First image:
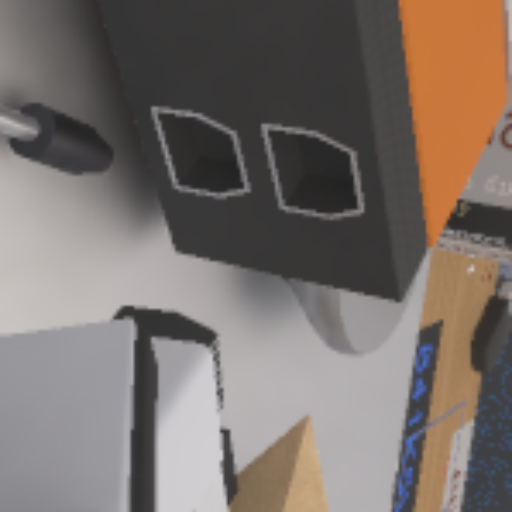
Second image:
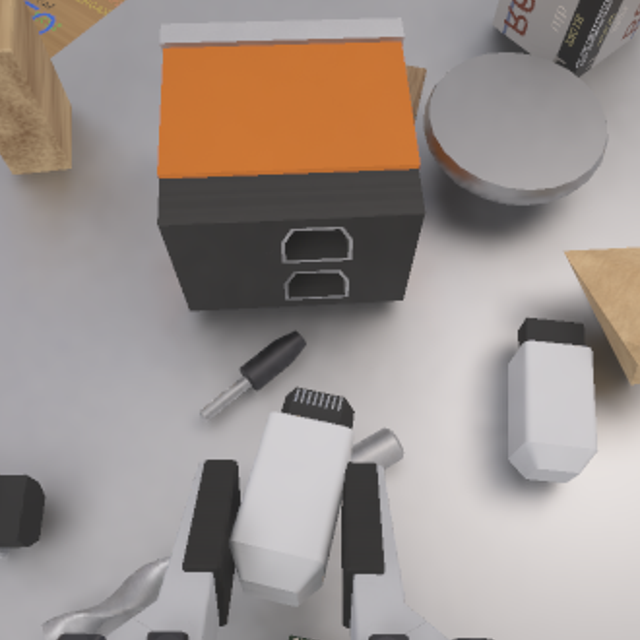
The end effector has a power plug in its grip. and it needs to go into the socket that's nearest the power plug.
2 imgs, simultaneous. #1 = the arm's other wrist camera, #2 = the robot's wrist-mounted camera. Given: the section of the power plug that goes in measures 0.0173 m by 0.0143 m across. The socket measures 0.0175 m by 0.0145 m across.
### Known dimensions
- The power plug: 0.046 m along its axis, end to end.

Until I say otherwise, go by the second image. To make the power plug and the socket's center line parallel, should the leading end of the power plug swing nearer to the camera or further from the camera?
nearer
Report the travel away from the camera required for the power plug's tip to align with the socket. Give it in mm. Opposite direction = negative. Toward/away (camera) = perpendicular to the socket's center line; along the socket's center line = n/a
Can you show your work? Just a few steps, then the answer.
The second image: leading end at (320,406), socket at (317,245)
The first image: leading end at (174,361), socket at (314,174)
Let g be the gap along the axis, d the offset away from the second image's camera, and s the offset to the right in the second image
s ≈ -2.0 mm
In the second image it looks 39.1 mm out along the axis: 0.84 g + 0.54 d = 39.1
In the first image it looks -2.7 mm across the axis (right is positive): -0.83 d + 0.55 s = -2.7
Solving: g = 45.3 mm, d = 1.9 mm
Answer: -1.9
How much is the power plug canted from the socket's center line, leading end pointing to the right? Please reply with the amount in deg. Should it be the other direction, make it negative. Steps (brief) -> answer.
Leading end at (320,406)
30 mm back along its center line: (288,522)
If it were straight, that would be at (328,531)
The difference has a component of 37.9 px to the left
At about 4.46 px/mm, that's 37.9 / 4.46 = 8.5 mm
Its tail end leans asin(8.5 / 30) = 16° that way, so its leading end points to the right
Answer: 16
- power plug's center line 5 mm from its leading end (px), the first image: (161,380)
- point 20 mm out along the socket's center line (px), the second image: (321,310)
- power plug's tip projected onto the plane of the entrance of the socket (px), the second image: (309,249)
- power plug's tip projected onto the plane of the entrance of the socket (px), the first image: (302,164)
